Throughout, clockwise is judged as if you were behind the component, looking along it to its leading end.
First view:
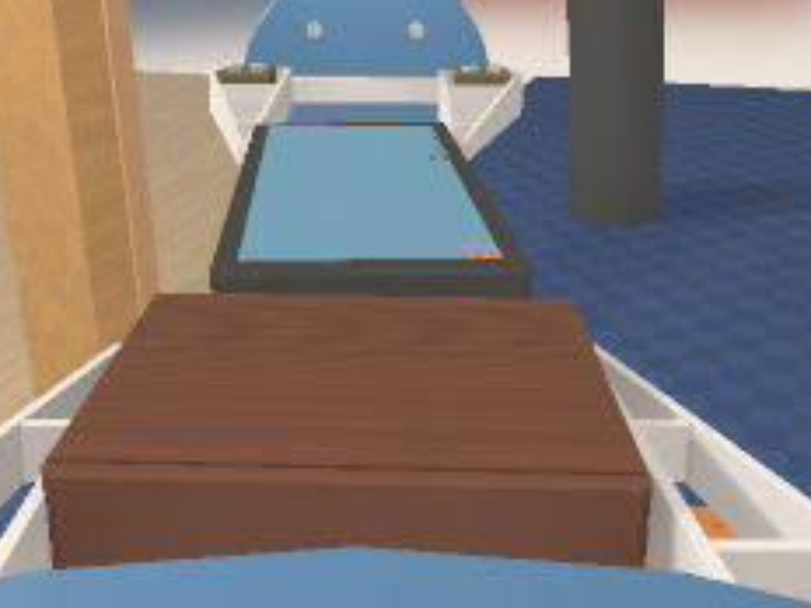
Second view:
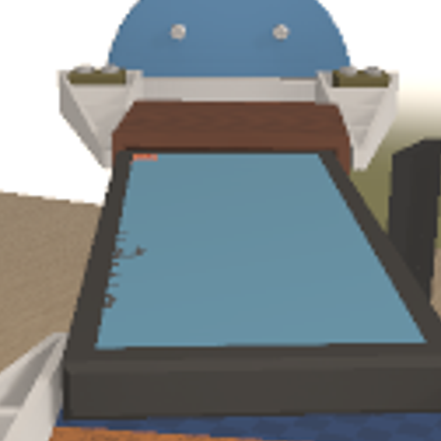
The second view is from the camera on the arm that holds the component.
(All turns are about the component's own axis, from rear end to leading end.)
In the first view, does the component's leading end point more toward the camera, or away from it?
toward
